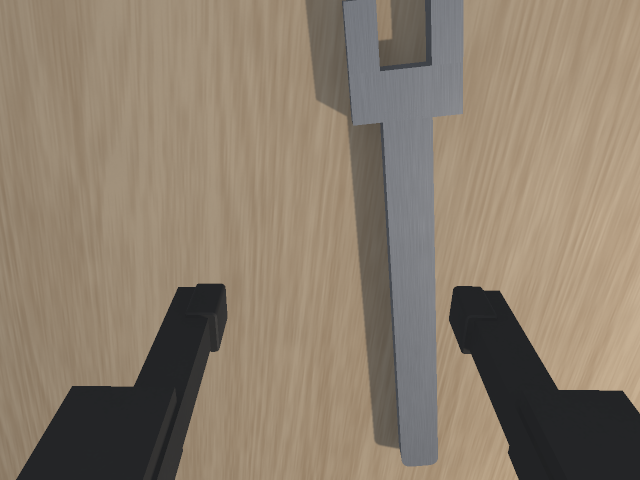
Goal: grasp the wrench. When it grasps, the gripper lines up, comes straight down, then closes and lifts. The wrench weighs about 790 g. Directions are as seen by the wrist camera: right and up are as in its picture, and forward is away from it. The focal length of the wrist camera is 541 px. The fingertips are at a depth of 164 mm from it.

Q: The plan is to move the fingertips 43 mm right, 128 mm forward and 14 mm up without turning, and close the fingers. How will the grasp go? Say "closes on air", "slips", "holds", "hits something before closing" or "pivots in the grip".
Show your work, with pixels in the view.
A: Open fingertips: (346, 248) and (472, 250)
Their height above the table: 5 mm
Way in: clear.
The fingers overlap it by 9 mm from their tips.
Width at the pads: 24 mm
Once gripped, the pads press on it about 5° from head-on.
Weight: about 790 g
Center of mass: (410, 251), 1 mm horizontally from the middle of where it's gripped
The pads can hold that.
Answer: holds

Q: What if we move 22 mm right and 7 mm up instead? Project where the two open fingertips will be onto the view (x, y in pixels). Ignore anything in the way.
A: (300, 280) and (523, 282)
